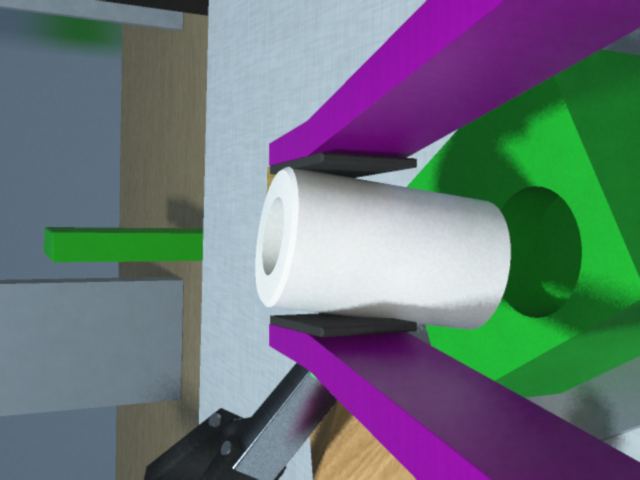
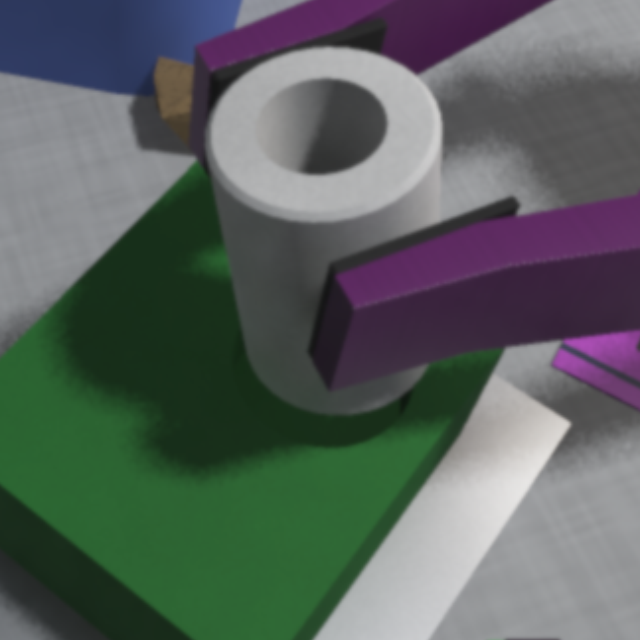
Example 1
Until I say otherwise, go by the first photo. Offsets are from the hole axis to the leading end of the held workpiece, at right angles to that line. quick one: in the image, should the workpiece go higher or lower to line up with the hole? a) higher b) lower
a
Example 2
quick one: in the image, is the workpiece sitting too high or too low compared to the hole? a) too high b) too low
b
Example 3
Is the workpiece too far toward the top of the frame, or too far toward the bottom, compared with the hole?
Too far toward the bottom
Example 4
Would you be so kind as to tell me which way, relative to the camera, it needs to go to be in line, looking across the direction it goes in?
Toward the camera
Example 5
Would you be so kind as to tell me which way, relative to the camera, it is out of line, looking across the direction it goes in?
Away from the camera
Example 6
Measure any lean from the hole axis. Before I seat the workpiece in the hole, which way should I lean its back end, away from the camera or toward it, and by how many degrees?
Toward the camera, by 7.4 degrees.
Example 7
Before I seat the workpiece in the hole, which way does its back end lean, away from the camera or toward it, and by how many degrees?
Away from the camera, by 7.4 degrees.
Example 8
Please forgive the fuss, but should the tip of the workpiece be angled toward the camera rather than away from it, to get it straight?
No
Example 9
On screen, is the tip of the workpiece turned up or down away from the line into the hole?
down
